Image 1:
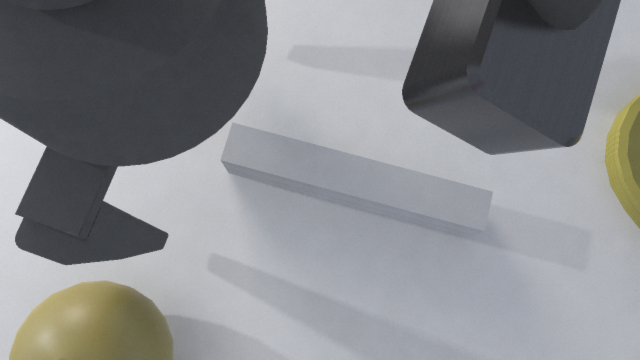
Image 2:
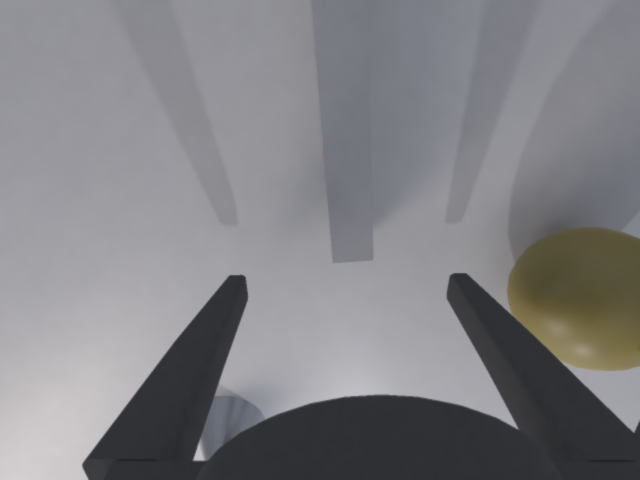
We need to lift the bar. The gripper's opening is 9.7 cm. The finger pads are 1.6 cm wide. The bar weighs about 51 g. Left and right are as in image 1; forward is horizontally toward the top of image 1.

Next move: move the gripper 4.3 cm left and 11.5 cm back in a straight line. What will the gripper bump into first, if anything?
The ball
